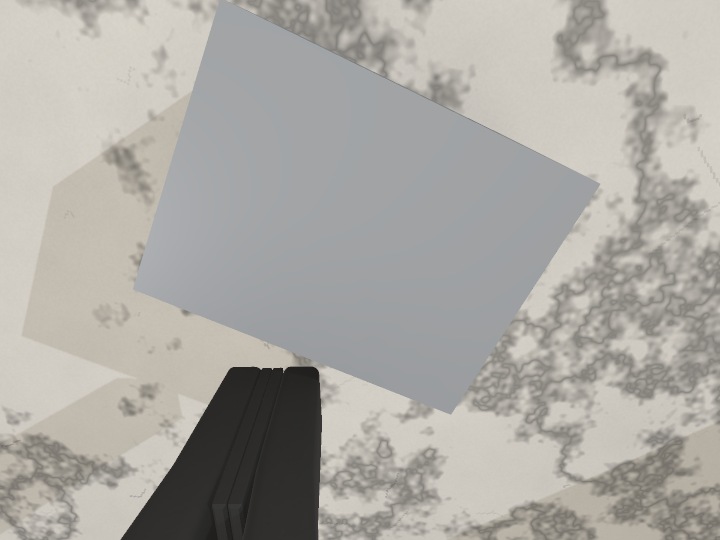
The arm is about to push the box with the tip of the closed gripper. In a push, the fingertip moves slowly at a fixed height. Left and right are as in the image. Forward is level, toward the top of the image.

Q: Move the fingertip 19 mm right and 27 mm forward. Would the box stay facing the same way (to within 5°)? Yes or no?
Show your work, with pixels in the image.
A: The push goes from [276, 398] to [359, 292].
In the image, it goes mostly up.
The center of mass is at [358, 200]. Projected to the push's height, it's at [356, 220].
The push's line passes right of the center of mass.
Pushing up, right of the center of mass, turns it counterclockwise.
Answer: No

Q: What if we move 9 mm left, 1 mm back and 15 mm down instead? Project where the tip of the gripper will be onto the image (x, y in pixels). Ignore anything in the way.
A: [253, 363]

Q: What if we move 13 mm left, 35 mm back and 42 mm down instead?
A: [266, 405]

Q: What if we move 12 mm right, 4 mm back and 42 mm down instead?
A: [340, 325]

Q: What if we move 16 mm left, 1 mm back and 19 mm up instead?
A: [176, 459]

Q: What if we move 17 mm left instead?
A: [202, 397]

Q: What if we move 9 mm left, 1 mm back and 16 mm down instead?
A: [253, 361]
